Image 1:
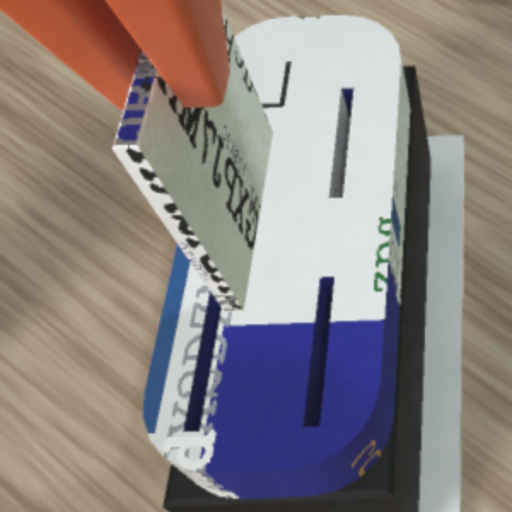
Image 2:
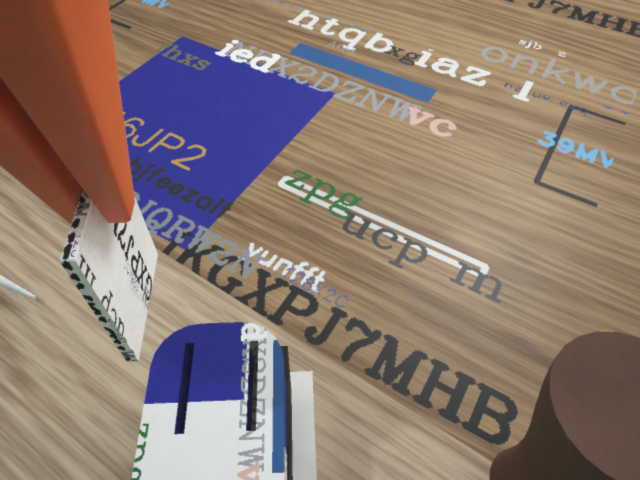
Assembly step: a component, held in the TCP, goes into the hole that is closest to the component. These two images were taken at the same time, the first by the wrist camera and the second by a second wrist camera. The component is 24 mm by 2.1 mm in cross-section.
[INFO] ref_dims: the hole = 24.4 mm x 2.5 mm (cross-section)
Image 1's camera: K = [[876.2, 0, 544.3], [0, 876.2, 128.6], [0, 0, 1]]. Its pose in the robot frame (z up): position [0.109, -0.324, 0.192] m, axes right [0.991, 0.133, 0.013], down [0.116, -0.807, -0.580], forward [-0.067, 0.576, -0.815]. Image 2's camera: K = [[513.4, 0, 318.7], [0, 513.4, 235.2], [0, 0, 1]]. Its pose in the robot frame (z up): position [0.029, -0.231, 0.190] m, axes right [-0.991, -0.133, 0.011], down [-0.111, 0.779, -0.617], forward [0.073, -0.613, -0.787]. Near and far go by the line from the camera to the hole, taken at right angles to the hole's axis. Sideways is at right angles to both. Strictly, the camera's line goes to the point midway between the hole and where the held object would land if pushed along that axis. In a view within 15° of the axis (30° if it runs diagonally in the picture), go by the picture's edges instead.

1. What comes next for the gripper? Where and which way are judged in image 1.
It's lined up and straight, so guide it straight in.
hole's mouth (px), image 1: (319, 347)
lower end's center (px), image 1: (250, 216)
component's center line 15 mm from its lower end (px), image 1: (213, 144)
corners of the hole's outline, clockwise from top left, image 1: (319, 276), (334, 276), (319, 426), (302, 427)
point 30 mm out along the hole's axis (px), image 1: (273, 259)
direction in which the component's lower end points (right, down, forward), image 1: [-0.01, 0.58, 0.81]
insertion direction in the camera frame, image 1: [-0.01, 0.58, 0.81]
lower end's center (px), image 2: (143, 304)
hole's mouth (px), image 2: (184, 386)
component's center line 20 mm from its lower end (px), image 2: (112, 242)
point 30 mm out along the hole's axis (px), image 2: (157, 331)
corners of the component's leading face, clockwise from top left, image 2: (148, 255), (158, 254), (138, 361), (127, 362)
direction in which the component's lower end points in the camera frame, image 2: [-0.01, 0.62, 0.79]
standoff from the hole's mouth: 41.2 mm
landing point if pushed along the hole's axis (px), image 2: (184, 385)
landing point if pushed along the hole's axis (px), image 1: (319, 348)
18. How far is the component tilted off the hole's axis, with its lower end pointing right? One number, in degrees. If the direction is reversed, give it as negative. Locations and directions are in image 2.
0
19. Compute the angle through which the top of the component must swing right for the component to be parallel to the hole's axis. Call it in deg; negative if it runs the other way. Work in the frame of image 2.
0
